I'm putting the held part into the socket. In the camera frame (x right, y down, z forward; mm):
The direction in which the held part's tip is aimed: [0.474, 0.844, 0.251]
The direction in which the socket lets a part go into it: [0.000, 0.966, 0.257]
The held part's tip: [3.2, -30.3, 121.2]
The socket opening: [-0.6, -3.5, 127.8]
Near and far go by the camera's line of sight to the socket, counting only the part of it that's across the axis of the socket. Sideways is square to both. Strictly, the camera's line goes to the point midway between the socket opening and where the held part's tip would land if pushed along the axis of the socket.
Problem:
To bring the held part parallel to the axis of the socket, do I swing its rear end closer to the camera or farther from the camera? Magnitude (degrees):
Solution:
Farther, 2°
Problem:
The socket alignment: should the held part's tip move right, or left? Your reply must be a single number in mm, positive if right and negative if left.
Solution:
-3.8
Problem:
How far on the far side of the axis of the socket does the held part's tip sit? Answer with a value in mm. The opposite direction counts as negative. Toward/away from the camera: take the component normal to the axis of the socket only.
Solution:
0.5
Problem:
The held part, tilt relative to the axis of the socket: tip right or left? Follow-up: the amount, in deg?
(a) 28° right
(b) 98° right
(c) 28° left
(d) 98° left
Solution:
a
